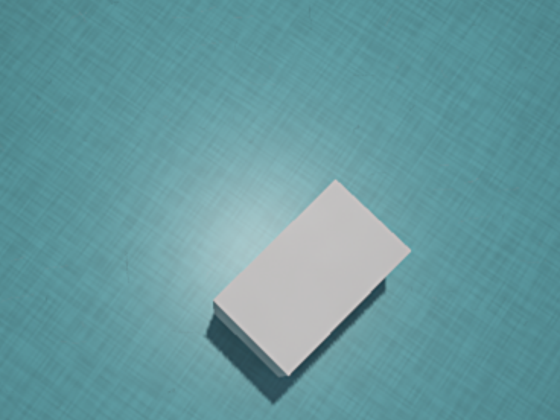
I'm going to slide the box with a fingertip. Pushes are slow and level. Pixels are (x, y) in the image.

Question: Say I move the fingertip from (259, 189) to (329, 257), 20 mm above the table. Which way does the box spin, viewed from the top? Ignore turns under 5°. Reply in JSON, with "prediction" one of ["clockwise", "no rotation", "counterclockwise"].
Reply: {"prediction": "clockwise"}
